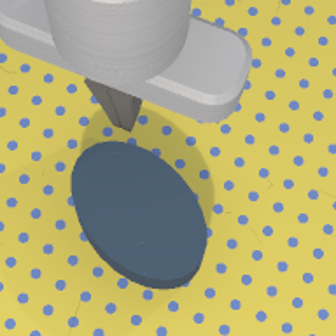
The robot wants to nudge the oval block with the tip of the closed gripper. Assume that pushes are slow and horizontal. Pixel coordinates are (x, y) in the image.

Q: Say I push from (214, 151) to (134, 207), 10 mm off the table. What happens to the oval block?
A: It slides, and turns counterclockwise by about 25° (seen from above).
